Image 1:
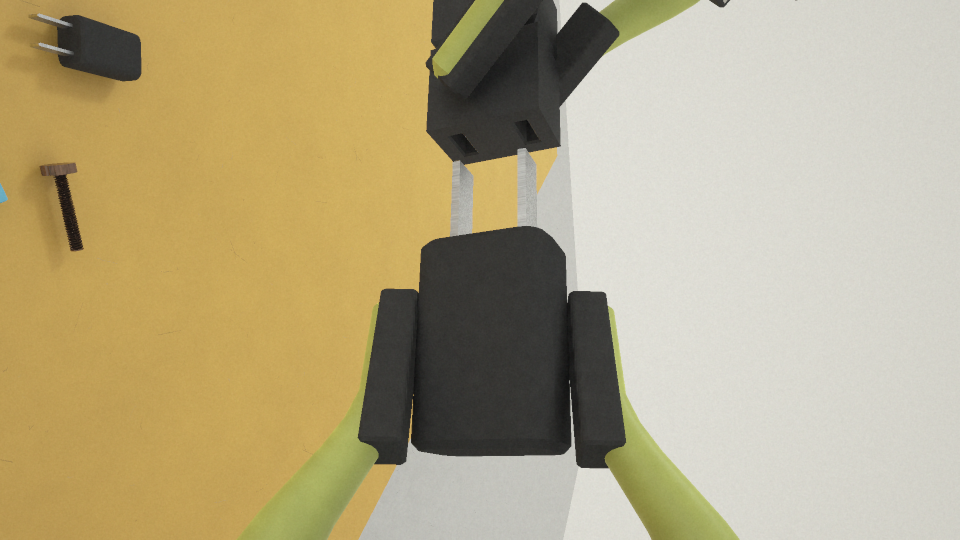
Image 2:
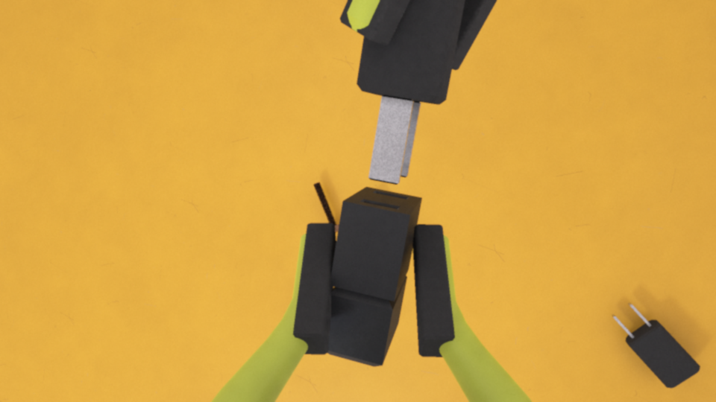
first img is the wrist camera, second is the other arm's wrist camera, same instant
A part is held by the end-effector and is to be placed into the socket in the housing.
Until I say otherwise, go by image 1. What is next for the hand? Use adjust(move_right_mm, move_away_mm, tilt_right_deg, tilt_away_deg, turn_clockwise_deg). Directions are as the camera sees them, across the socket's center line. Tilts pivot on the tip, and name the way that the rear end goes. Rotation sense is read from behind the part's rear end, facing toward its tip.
adjust(-0.1, -0.1, 0, 0, 0)

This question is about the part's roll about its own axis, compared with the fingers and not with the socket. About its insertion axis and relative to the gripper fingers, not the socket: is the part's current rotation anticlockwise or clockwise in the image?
anticlockwise

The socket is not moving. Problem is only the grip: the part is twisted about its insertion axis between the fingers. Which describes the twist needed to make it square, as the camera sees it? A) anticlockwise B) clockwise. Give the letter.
B

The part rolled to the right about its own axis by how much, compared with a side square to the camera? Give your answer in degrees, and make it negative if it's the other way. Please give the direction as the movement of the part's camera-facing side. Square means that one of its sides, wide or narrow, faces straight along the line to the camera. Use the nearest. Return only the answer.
-22
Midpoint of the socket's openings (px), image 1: [494, 139]
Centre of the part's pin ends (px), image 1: [494, 161]
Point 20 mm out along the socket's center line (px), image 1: [493, 237]
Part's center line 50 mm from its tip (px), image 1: [491, 438]
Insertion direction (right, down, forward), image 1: [0.02, -0.94, 0.34]
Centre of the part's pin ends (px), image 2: [389, 178]
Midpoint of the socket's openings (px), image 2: [385, 199]
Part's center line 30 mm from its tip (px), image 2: [413, 36]
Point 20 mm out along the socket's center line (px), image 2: [401, 108]
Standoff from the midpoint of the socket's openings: 5 mm
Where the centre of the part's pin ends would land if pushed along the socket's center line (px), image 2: [385, 199]
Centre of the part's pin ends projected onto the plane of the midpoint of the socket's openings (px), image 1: [494, 139]

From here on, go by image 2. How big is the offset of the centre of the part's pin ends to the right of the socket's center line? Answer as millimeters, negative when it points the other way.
0
